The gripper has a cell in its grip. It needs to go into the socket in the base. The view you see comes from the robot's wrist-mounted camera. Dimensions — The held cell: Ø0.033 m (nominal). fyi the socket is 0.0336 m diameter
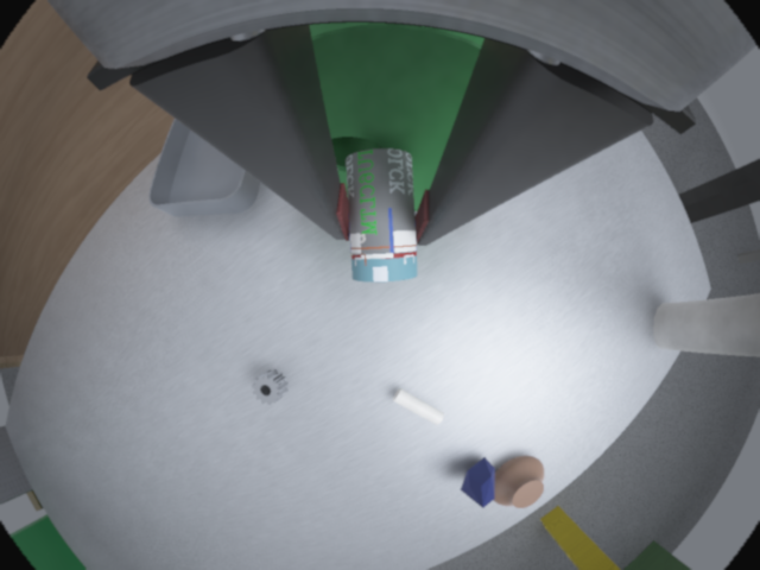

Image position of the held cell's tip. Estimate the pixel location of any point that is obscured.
(378, 158)
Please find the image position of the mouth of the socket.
(350, 156)
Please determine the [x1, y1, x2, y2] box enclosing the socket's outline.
[319, 139, 382, 170]
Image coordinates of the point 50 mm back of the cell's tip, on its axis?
(383, 255)
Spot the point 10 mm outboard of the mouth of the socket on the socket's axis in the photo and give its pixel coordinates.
(349, 172)
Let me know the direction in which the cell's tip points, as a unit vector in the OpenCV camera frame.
[-0.05, -0.99, -0.16]
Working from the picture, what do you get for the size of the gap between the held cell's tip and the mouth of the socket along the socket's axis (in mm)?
4.2 mm
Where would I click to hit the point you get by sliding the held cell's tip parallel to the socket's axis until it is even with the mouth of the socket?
(379, 151)
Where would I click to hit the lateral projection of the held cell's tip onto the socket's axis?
(350, 162)
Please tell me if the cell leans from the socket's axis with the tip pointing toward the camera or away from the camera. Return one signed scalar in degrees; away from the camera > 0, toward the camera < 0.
-13
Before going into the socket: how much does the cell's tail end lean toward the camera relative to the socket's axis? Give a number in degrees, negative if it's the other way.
-13
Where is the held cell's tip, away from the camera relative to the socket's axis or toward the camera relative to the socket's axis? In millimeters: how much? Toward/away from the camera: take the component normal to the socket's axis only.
toward, 6.8 mm
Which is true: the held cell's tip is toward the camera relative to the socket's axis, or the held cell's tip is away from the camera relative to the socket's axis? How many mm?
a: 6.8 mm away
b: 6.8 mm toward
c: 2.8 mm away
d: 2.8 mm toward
b
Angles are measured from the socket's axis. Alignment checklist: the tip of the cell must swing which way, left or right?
right
